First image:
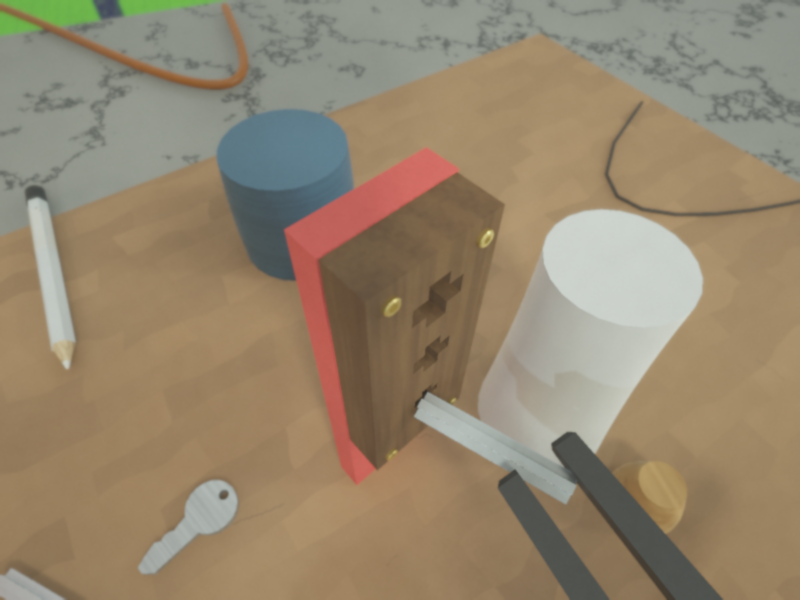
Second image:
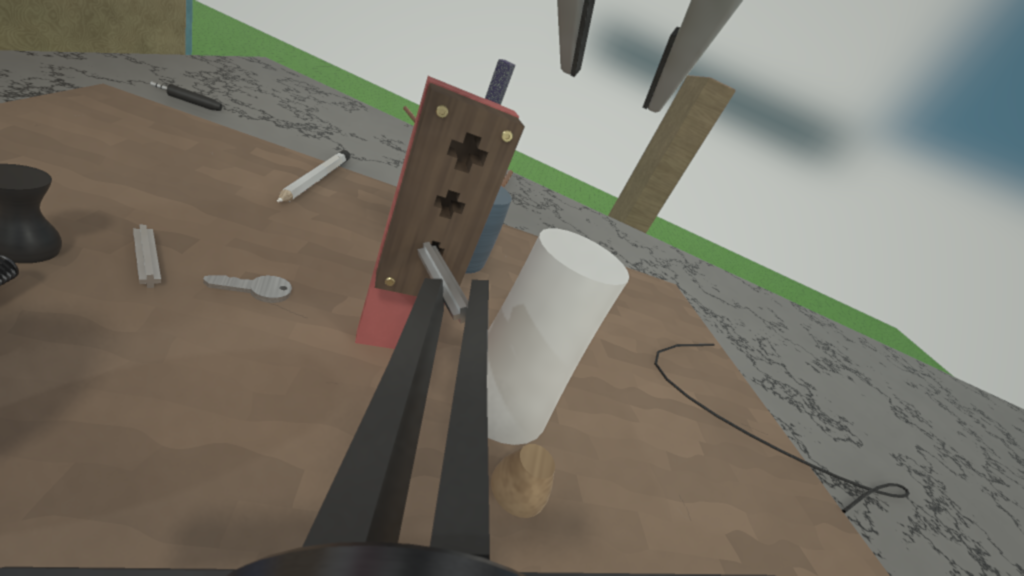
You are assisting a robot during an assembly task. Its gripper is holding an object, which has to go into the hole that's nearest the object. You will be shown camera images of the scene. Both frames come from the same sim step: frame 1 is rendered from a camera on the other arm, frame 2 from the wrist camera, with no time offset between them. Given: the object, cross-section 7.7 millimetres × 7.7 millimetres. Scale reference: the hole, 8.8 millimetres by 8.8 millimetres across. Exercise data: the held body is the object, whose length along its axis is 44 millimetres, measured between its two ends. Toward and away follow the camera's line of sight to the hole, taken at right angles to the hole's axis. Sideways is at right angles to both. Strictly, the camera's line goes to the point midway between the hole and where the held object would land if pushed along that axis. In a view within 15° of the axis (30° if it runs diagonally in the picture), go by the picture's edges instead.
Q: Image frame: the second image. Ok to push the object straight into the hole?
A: Not yet. Swing the object's back end 15° left and 5° closer to the camera, pivoting on its tip. Turn it 20° clockwise, as seen from its back end. Shift the object 2.9 mm right and 1.1 mm farther from the camera. Then push it straight in.
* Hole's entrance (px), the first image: (426, 395)
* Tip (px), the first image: (421, 404)
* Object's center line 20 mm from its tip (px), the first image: (486, 441)
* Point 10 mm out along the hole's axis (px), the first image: (452, 419)
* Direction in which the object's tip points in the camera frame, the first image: [-0.84, -0.42, 0.34]
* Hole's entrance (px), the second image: (433, 250)
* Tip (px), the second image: (426, 249)
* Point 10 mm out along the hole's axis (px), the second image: (434, 262)
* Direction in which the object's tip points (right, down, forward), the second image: [-0.44, -0.60, 0.67]
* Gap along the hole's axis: 1.2 mm
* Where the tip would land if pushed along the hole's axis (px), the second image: (426, 248)
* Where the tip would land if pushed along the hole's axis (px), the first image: (418, 401)
